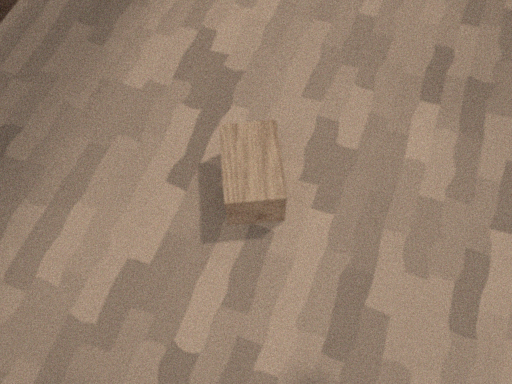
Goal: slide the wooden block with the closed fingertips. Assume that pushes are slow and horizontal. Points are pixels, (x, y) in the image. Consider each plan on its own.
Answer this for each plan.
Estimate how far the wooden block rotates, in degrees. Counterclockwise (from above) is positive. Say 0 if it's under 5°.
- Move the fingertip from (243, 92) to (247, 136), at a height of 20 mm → 0
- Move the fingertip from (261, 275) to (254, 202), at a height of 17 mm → 0
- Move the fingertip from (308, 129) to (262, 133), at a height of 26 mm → 21
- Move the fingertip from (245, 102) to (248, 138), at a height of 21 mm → 0
